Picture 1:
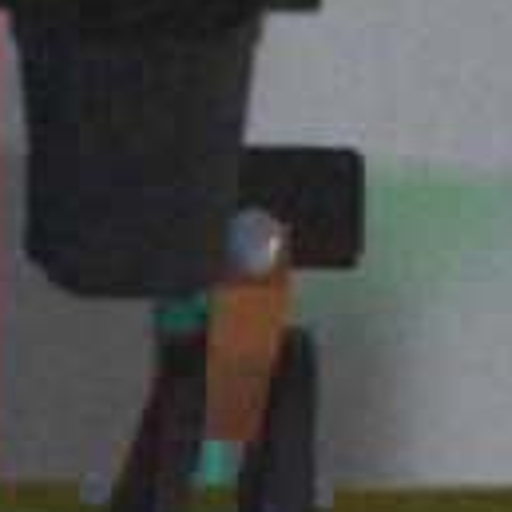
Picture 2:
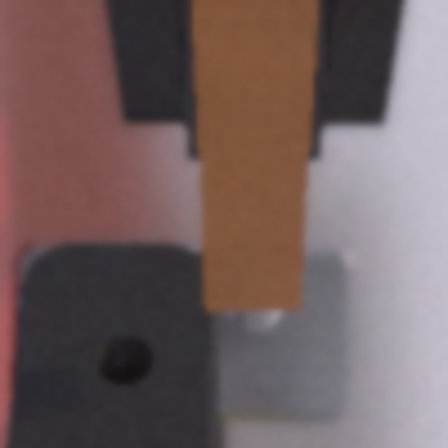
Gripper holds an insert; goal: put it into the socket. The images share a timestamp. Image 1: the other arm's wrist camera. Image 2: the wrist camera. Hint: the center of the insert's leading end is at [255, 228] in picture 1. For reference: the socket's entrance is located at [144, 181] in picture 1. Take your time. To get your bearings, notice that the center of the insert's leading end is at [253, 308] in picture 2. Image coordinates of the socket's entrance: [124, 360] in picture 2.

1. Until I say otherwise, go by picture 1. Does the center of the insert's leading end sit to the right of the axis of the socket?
Yes
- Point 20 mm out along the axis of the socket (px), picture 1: [142, 283]
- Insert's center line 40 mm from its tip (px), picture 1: [229, 395]
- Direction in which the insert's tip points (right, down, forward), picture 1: [0.01, -0.55, -0.83]
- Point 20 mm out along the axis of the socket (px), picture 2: [106, 224]
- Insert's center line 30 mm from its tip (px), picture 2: [254, 61]
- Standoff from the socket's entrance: 7.7 mm
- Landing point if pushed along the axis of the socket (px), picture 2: [252, 356]
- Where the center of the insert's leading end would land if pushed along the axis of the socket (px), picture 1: [262, 186]
